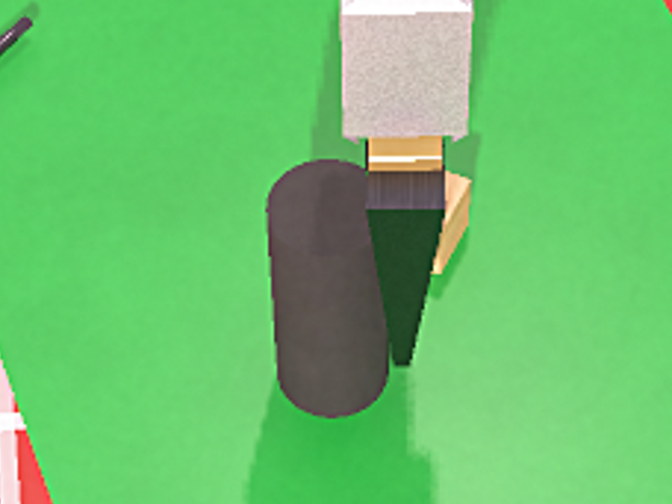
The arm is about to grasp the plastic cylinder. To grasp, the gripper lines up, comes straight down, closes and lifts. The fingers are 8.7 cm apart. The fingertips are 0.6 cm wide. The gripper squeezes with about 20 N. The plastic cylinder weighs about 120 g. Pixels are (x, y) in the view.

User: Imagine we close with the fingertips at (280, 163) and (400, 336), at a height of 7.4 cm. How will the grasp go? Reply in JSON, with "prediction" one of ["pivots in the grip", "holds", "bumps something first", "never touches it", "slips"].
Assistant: {"prediction": "holds"}
